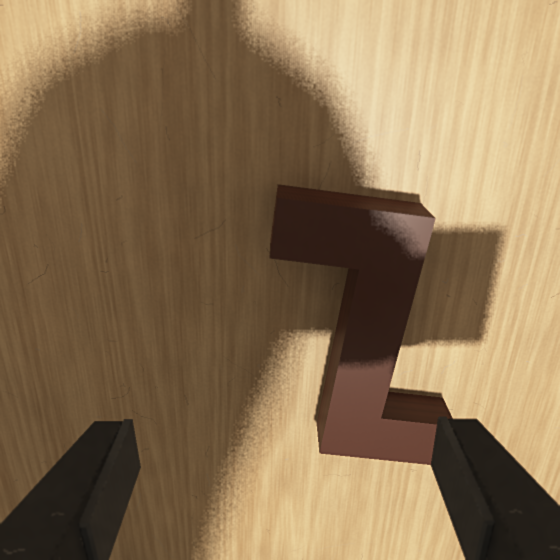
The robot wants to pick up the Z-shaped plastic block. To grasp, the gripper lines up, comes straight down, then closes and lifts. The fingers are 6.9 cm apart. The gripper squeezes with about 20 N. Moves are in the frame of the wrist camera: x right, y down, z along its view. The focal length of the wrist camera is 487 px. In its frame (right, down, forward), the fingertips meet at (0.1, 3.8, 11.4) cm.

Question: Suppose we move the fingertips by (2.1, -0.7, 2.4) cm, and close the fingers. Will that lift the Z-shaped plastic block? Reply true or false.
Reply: false

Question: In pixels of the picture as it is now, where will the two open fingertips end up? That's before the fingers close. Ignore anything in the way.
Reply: (237, 389) and (482, 387)

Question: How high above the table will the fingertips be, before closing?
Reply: 1.8 cm

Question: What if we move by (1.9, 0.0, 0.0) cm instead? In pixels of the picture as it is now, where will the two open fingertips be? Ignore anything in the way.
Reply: (220, 442) and (516, 440)

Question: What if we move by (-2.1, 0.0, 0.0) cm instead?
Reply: (47, 442) and (343, 440)

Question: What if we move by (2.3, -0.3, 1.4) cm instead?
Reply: (241, 411) and (505, 409)
